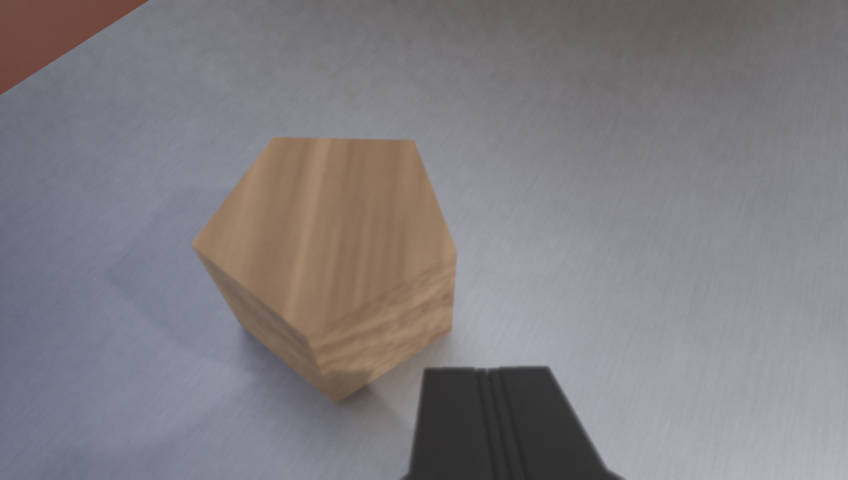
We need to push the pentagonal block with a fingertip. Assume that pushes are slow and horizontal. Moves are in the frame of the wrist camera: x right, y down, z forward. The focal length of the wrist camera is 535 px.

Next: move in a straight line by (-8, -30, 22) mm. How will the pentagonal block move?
It slides, and turns counterclockwise by about 25° (seen from above).
